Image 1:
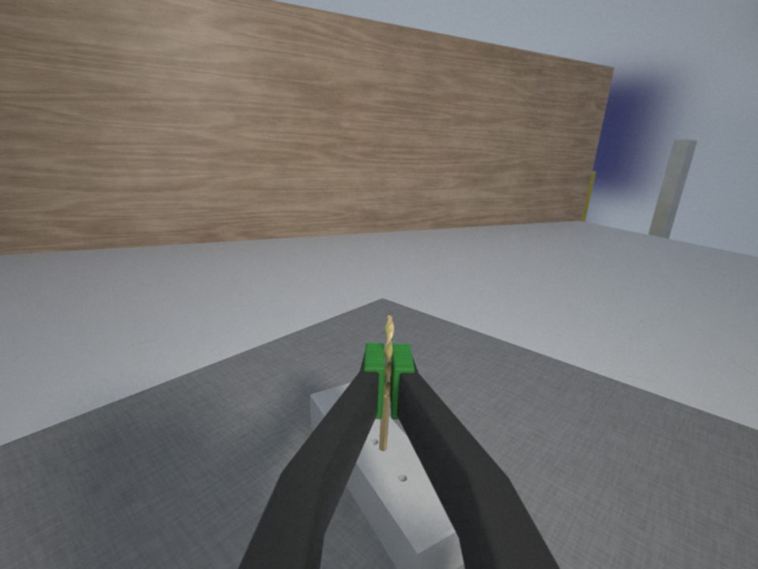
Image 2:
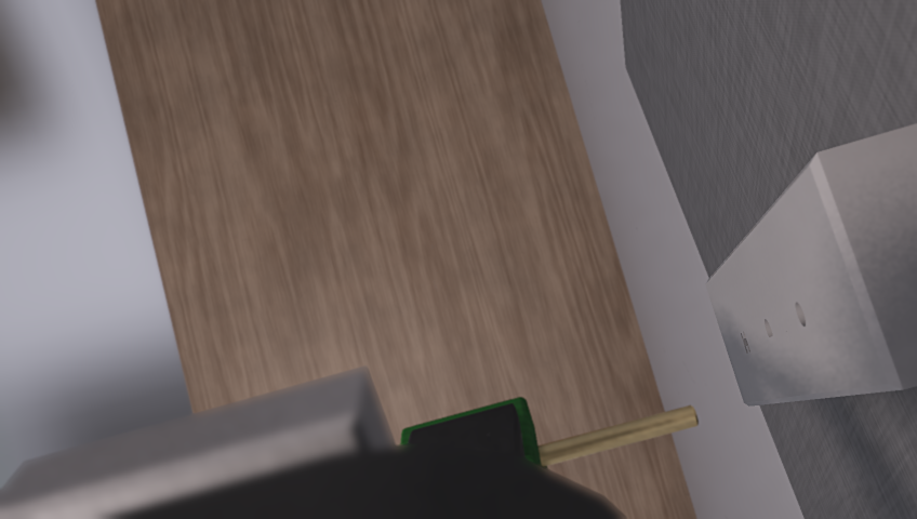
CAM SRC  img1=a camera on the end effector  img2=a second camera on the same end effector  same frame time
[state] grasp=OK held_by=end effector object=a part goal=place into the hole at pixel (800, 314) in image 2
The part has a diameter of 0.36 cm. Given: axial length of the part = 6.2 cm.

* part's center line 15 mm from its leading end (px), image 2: (607,438)
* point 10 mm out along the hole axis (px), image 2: (740,330)
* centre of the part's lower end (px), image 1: (382,448)
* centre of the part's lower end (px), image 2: (695,415)
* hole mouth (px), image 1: (402,478)
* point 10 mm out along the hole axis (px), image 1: (403,460)
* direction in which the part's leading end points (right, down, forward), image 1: [-0.04, 0.95, 0.32]
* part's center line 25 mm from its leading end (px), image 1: (385,399)
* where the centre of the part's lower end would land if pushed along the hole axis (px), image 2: (822,380)
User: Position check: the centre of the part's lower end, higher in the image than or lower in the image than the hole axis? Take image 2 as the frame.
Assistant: lower
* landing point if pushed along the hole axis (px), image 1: (380,486)
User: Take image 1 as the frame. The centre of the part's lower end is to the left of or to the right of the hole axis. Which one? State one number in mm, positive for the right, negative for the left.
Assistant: -9.6
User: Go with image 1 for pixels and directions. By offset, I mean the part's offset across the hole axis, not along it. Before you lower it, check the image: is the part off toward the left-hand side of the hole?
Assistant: Yes
